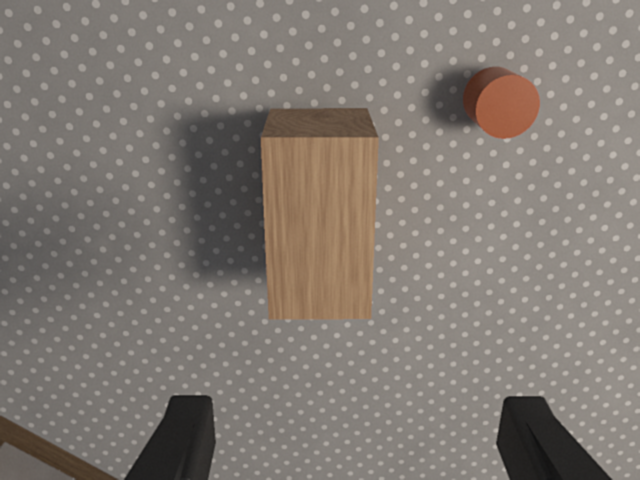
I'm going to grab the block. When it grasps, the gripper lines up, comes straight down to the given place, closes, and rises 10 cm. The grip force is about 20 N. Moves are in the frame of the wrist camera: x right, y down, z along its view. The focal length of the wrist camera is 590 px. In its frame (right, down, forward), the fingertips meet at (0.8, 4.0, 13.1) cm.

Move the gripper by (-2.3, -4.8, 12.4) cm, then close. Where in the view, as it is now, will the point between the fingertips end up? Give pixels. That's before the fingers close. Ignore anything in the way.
(284, 222)

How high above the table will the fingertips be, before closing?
1.7 cm

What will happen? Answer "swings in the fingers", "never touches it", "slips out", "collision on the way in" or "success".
collision on the way in
